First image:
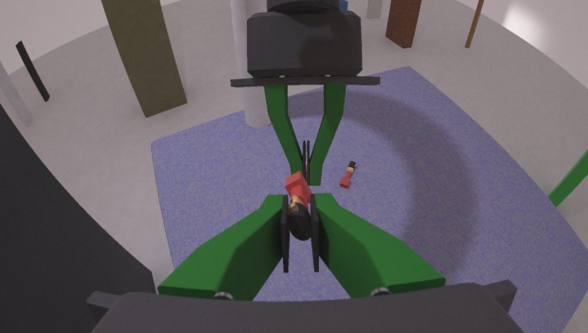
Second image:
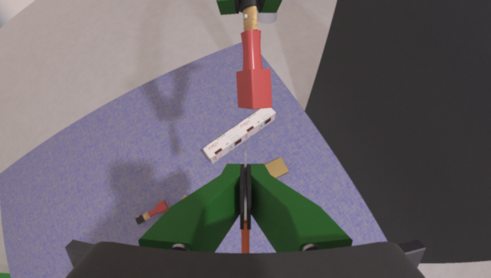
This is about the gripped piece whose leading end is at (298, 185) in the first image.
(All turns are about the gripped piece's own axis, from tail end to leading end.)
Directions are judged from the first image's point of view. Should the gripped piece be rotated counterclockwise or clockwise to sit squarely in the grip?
Clockwise

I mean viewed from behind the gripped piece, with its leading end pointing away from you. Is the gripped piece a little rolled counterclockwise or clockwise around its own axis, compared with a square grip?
Counterclockwise
